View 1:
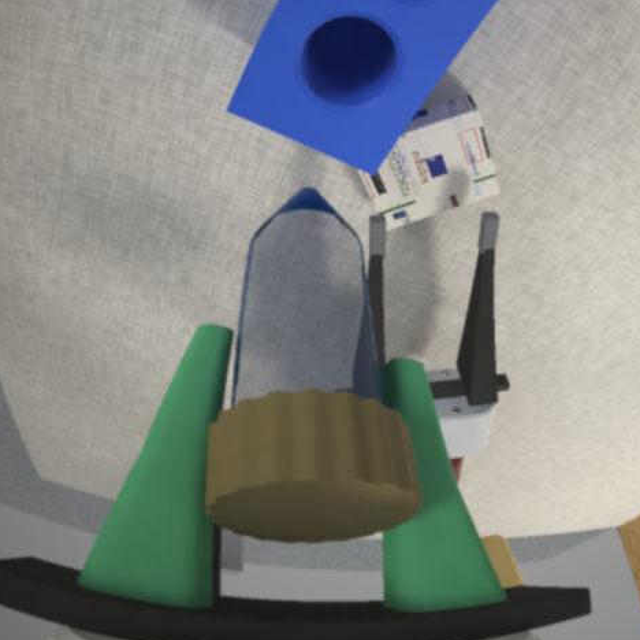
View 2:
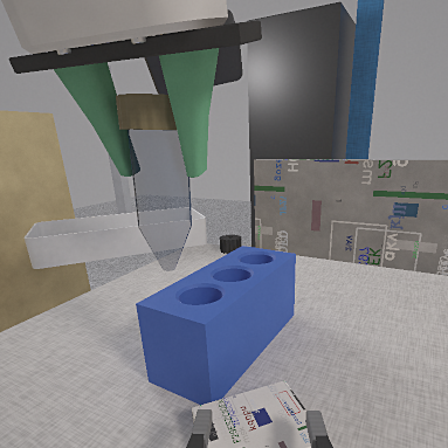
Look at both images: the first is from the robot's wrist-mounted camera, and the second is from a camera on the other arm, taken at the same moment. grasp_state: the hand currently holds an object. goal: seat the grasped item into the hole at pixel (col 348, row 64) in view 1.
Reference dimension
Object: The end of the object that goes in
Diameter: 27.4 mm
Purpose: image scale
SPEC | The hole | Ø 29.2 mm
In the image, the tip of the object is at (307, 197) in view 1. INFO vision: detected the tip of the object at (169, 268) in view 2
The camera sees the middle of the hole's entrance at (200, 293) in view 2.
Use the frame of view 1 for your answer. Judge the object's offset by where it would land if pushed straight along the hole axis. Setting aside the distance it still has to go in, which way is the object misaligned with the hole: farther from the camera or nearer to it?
Farther

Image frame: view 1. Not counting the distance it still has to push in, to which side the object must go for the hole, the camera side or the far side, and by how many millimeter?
To the camera side, 29.3 mm.
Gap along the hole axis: 29.0 mm
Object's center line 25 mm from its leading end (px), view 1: (305, 258)
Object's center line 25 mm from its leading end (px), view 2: (165, 224)

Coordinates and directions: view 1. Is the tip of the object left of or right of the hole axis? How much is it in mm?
Left, 7.3 mm

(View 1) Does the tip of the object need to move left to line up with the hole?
No
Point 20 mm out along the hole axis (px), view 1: (347, 87)
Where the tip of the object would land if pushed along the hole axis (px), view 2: (174, 314)
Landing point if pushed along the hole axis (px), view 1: (314, 147)

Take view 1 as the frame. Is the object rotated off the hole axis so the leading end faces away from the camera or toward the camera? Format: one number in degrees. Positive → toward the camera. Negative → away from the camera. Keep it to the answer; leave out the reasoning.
1
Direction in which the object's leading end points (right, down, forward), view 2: [-0.02, 0.93, 0.38]
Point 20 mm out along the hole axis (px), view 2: (198, 265)

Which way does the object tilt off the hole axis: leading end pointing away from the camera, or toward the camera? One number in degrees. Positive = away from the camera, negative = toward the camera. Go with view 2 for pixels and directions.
1
